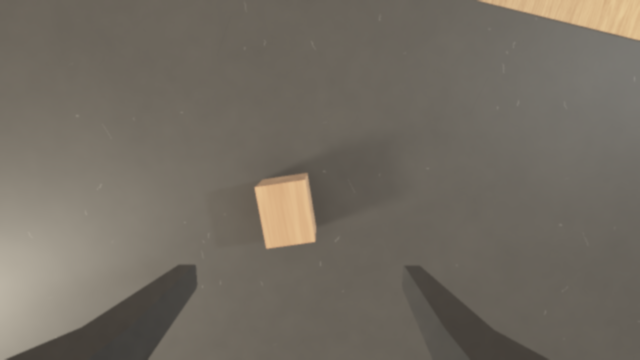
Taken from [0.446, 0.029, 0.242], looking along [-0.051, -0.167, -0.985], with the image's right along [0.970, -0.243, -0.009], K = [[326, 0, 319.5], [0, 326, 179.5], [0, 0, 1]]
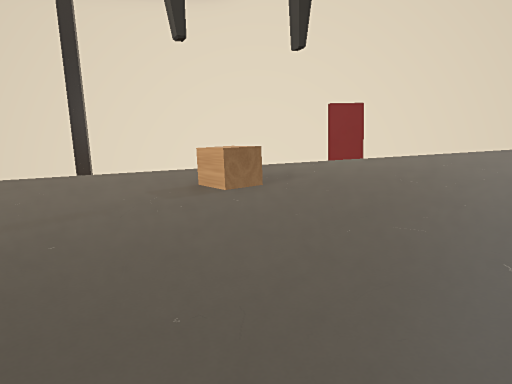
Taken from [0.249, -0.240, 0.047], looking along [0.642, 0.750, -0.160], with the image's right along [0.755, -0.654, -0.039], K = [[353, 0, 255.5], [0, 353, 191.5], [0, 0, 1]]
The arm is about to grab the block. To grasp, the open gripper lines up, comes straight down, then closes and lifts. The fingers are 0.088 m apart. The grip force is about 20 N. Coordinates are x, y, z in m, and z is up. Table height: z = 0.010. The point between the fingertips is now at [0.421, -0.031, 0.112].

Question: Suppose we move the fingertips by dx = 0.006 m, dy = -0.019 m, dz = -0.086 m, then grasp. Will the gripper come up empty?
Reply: Yes.

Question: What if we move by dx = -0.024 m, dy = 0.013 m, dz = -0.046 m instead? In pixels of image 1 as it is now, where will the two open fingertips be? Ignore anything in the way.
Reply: [179, 226] and [335, 226]

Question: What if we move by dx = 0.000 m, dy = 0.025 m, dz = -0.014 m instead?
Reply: [191, 211] and [384, 212]

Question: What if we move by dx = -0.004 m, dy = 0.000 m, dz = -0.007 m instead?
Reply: [193, 270] and [390, 271]
